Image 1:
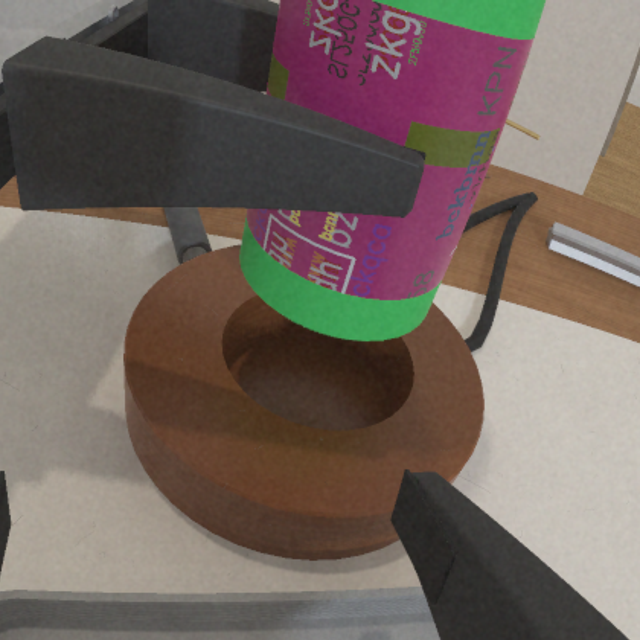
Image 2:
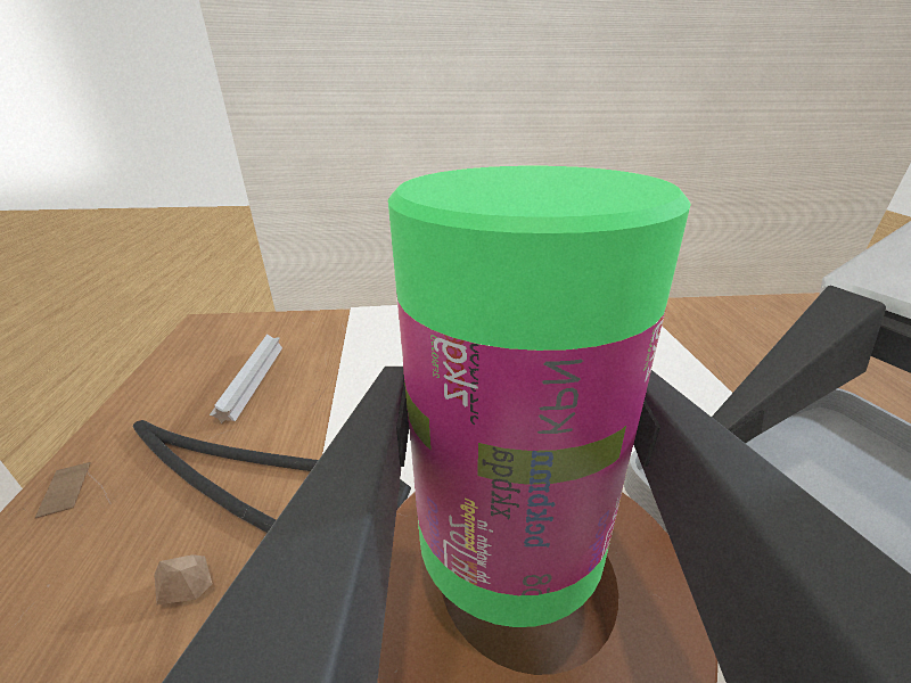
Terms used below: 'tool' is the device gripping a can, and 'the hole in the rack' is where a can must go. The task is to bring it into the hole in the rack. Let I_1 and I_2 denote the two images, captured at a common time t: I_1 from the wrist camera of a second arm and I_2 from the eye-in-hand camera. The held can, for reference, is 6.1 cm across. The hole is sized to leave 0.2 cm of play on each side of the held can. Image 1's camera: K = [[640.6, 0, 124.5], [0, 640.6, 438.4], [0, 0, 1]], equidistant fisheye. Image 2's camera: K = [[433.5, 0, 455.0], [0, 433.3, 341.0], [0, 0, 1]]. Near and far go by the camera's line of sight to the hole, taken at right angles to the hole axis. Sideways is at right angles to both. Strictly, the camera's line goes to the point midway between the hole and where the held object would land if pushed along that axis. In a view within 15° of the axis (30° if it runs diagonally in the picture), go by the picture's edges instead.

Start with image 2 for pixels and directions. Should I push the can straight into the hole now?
Not yet. Shift the can 7.5 mm right and 3.5 mm farther from the camera. Then guide it straight in.
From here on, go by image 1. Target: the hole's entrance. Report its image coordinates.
(320, 351)
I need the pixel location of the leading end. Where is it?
(335, 276)
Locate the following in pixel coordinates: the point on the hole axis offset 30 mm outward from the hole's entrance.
(339, 280)
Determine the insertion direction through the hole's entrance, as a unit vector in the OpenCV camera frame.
[0.02, 0.60, 0.80]
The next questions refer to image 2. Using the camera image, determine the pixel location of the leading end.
(510, 534)
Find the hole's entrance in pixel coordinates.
(527, 572)
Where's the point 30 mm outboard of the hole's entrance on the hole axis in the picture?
(534, 521)
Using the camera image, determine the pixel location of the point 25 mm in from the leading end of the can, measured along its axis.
(513, 482)
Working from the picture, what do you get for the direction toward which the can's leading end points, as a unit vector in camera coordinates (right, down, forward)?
[0.02, 0.87, 0.49]
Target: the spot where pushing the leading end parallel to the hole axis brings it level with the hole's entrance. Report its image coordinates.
(505, 576)
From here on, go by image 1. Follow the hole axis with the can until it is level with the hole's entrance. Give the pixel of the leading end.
(320, 333)
